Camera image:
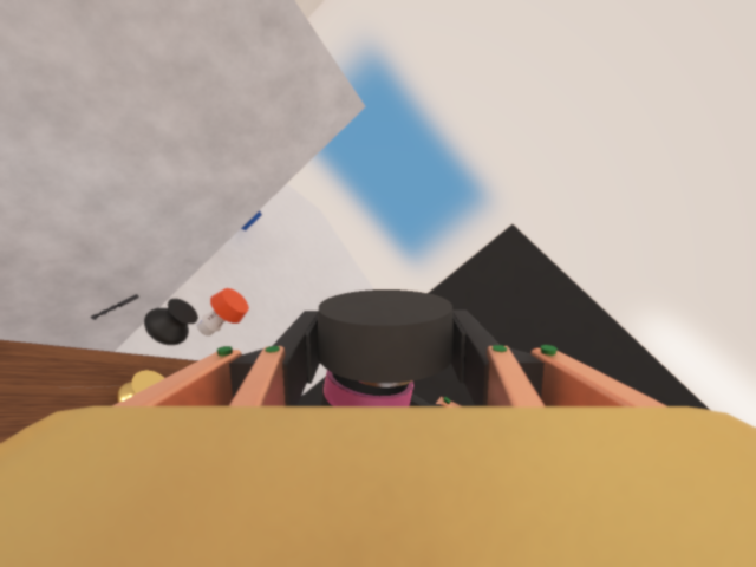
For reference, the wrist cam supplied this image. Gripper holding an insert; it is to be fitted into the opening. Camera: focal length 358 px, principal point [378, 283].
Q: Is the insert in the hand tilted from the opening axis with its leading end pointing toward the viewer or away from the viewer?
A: Away

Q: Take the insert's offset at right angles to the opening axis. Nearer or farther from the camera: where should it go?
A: farther

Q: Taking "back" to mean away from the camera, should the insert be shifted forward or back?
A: back

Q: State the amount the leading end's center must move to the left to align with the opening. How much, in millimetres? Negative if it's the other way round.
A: 6

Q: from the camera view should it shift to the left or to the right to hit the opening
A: to the left

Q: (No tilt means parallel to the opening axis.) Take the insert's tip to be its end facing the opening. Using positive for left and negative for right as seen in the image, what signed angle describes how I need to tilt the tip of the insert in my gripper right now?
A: 10.4°

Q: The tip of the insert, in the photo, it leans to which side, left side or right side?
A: right

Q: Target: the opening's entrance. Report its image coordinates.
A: [370, 375]

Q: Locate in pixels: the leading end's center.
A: [385, 370]

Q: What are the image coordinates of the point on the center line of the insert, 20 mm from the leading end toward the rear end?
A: [385, 327]

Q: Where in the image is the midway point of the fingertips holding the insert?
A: [385, 331]

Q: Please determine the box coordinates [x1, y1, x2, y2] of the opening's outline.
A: [333, 359, 406, 394]

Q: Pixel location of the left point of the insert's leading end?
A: [351, 369]

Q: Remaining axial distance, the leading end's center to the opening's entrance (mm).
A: 10 mm

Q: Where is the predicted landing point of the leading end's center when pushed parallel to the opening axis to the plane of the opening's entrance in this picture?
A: [381, 390]
